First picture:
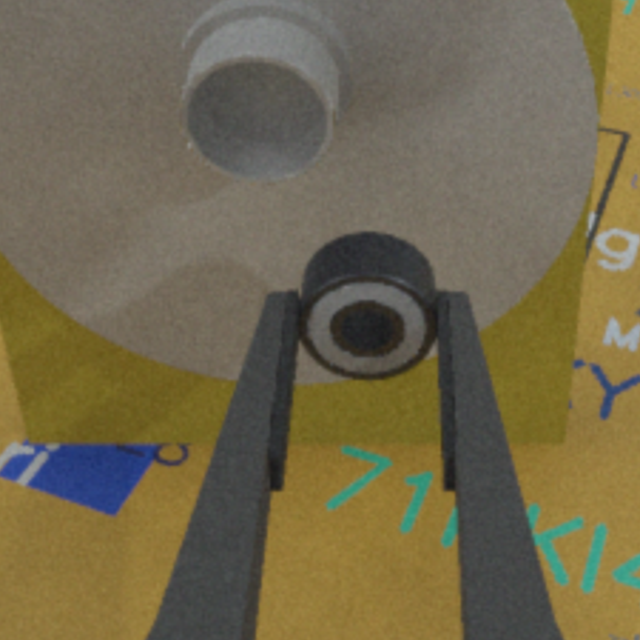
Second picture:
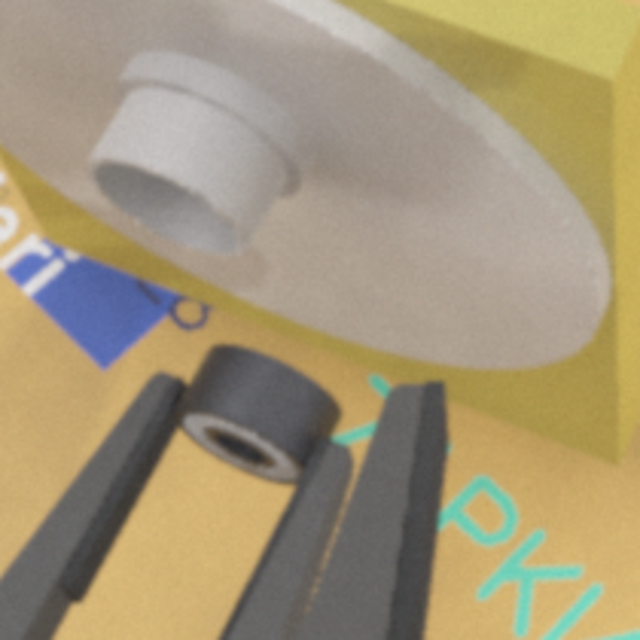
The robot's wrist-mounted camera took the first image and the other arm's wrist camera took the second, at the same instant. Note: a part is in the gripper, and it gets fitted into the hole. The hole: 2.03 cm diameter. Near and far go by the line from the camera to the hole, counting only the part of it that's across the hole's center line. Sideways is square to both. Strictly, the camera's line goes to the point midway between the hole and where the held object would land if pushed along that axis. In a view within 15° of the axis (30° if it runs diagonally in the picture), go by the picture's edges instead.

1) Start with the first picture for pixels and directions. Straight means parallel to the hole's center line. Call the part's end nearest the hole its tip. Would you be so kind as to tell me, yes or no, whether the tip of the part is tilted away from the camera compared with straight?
Yes
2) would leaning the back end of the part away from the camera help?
yes
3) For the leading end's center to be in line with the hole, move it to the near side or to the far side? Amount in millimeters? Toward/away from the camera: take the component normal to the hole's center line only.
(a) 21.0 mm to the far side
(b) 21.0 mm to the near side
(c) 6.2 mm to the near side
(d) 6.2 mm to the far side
b
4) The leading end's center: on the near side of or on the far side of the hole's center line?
far side
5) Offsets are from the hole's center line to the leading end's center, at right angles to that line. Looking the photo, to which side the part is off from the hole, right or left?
Right
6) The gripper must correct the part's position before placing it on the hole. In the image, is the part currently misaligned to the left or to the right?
To the right
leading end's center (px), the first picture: [369, 285]
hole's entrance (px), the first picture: [257, 122]
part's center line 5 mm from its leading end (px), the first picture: [368, 308]
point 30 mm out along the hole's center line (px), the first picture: [230, 257]
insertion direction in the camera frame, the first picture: [0.00, -0.51, 0.86]
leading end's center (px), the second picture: [275, 384]
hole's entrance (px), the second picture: [166, 209]
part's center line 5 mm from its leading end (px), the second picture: [257, 417]
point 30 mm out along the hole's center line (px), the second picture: [41, 419]
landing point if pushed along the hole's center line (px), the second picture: [306, 326]
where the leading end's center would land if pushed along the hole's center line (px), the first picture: [370, 247]
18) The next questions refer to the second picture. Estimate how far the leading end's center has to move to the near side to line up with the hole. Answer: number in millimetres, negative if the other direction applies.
16.1
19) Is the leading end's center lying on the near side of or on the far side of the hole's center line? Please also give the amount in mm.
far side, 16.1 mm
